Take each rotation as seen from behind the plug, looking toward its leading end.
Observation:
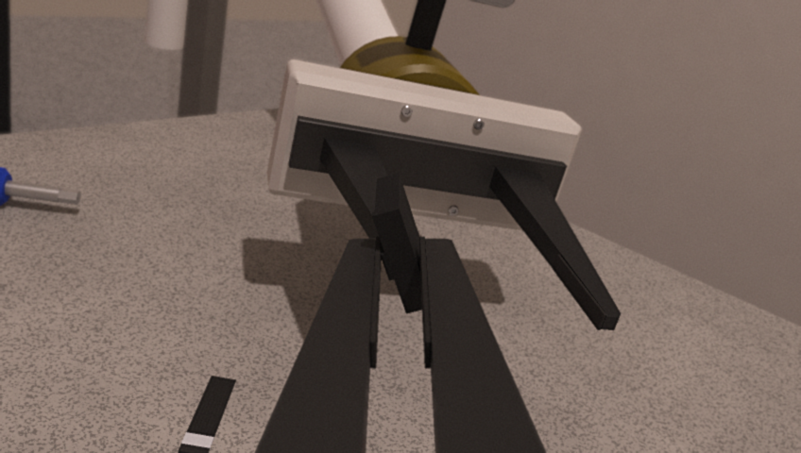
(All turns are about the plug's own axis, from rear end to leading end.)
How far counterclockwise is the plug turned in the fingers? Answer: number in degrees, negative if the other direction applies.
17
